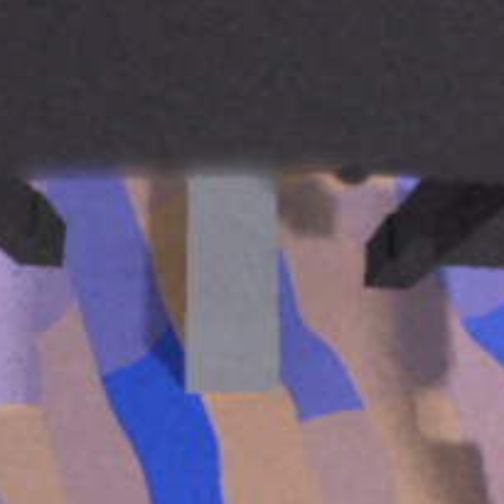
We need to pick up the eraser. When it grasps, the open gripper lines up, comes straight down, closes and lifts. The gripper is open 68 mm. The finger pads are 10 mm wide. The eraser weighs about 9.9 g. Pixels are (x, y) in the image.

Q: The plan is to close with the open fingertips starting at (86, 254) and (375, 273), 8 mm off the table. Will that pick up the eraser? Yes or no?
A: Yes
